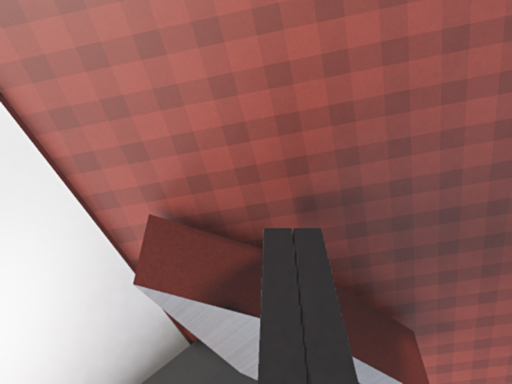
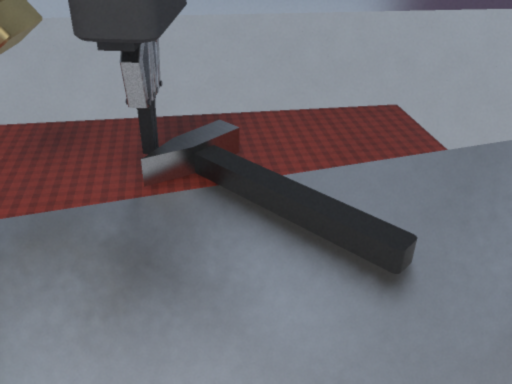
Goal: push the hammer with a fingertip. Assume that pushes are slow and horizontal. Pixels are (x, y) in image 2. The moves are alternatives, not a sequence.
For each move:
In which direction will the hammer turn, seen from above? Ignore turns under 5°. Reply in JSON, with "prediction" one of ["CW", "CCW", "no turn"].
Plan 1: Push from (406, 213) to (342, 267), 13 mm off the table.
{"prediction": "CW"}
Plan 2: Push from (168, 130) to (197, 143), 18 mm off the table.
{"prediction": "no turn"}
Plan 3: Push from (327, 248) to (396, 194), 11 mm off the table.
{"prediction": "CCW"}
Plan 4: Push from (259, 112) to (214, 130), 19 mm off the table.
{"prediction": "CCW"}
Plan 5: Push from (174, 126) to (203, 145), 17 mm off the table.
{"prediction": "no turn"}
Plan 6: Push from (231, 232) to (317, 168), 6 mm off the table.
{"prediction": "CCW"}
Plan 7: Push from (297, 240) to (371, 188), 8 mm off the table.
{"prediction": "CCW"}
